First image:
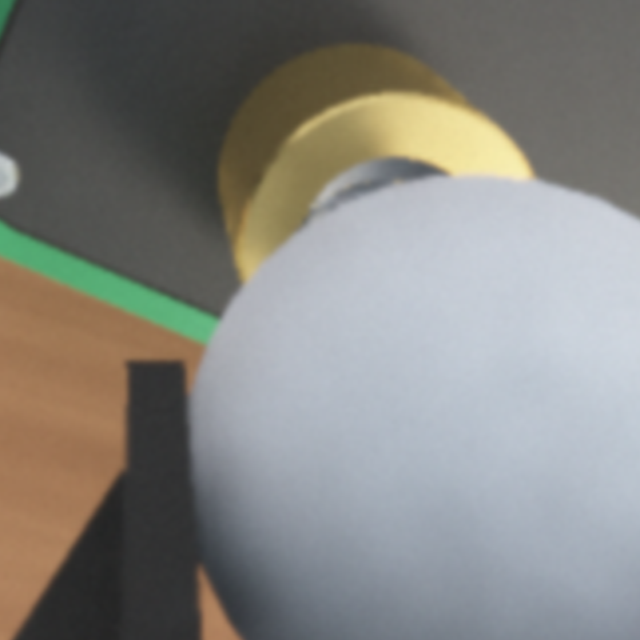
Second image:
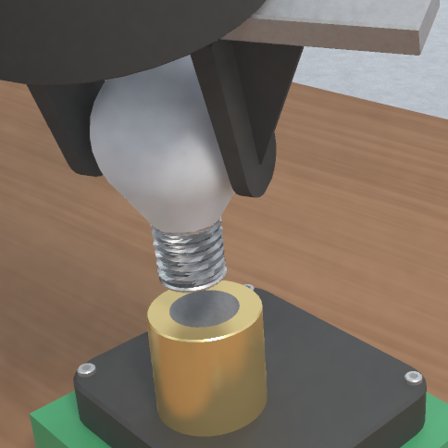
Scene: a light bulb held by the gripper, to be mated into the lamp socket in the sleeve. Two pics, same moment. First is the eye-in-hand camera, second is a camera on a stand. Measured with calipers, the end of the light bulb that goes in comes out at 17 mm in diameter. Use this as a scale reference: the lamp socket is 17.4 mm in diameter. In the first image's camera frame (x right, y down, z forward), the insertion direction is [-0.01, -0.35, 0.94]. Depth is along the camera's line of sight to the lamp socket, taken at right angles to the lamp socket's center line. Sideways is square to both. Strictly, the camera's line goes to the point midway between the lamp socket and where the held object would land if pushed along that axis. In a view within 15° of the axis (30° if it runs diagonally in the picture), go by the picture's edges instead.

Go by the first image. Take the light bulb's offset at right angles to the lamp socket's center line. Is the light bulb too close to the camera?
Yes.

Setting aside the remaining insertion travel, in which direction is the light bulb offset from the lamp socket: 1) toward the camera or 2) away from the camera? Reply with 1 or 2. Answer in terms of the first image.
1

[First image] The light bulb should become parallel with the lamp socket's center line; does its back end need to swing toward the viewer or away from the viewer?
Toward

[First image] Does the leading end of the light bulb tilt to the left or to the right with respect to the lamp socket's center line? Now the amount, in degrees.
Right, 1°

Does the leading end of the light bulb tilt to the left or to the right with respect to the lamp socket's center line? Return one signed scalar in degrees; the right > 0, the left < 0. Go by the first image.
1

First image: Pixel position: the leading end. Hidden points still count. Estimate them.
[377, 268]

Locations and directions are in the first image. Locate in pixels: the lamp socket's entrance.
[392, 248]

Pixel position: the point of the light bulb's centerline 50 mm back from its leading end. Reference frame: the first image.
[508, 550]

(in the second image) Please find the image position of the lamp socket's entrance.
[204, 308]

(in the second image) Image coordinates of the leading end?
[193, 275]

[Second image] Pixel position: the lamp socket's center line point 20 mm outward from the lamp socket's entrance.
[198, 237]

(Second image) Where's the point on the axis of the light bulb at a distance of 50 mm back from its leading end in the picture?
[169, 84]

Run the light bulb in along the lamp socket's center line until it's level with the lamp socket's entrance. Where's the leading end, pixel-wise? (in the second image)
[195, 304]

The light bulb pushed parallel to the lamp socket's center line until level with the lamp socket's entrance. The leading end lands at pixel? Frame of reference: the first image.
[362, 241]

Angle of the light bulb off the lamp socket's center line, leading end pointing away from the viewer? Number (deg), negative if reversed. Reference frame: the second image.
2

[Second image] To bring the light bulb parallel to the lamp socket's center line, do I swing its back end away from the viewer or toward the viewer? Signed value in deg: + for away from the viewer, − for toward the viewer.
2
